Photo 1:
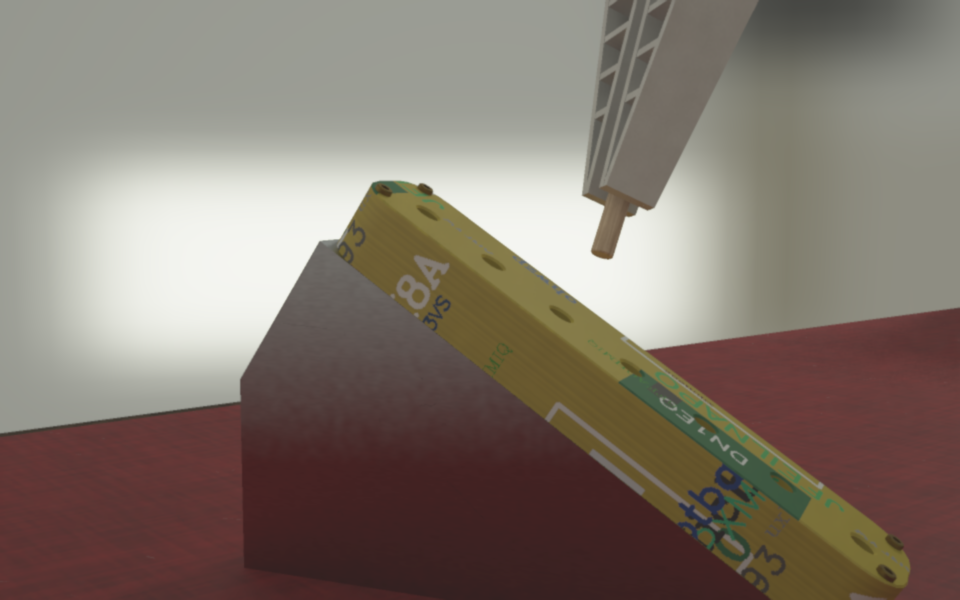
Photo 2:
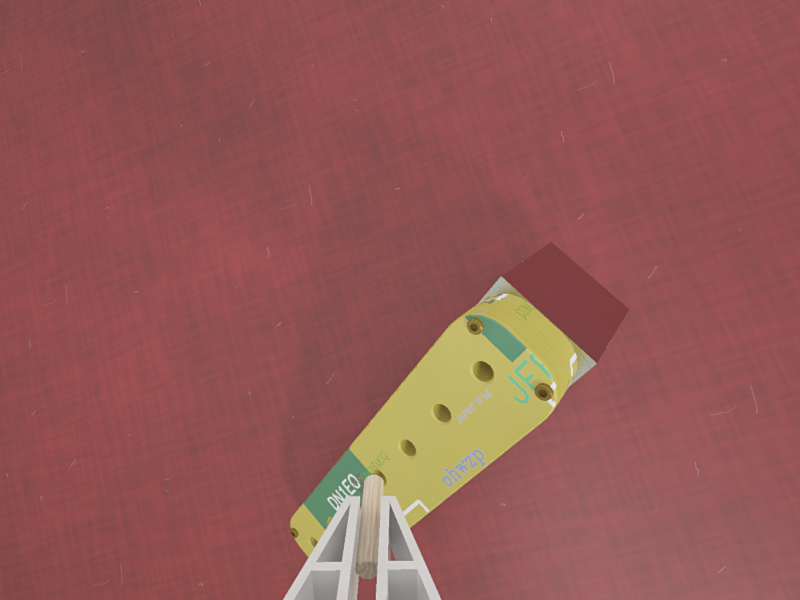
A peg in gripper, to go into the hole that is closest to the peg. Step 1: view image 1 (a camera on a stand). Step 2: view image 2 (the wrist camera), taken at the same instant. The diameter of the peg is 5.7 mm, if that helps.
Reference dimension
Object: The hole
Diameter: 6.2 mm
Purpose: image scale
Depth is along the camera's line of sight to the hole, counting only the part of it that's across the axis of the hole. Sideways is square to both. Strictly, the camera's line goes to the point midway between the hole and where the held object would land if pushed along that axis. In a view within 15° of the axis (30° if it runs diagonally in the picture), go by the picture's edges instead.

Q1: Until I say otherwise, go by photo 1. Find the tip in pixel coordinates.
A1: [601, 255]

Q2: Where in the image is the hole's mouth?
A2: [561, 314]

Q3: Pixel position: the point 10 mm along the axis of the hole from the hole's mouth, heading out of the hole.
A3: [583, 281]

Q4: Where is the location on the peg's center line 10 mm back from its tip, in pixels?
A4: [613, 217]

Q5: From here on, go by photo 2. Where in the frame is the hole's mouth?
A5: [407, 448]

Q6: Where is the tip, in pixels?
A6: [374, 482]

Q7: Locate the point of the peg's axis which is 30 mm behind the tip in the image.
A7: [368, 566]

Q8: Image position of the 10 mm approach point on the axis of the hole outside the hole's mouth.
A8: [389, 466]

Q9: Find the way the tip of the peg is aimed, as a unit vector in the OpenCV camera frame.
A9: [0.00, -0.31, 0.95]

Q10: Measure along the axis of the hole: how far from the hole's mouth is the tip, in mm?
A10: 17.8 mm

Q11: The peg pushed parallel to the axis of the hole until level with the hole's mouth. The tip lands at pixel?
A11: [407, 449]

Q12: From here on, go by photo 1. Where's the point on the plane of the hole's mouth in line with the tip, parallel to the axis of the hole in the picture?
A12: [562, 314]

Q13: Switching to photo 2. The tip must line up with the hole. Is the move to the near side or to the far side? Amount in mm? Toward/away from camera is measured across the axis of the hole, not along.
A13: near side, 0.1 mm

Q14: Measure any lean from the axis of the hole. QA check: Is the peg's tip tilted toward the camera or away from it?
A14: The tip is tilted 25° away from the camera.

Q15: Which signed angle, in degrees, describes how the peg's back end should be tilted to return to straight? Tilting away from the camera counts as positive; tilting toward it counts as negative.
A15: +25°

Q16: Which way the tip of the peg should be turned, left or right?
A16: It should be turned to the right.

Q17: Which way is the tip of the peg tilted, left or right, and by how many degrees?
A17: Left, 25 degrees

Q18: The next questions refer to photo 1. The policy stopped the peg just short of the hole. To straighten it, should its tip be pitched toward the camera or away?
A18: Its tip should be pitched away from the camera.

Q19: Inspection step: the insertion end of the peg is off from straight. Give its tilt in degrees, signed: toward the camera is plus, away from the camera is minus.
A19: 31°
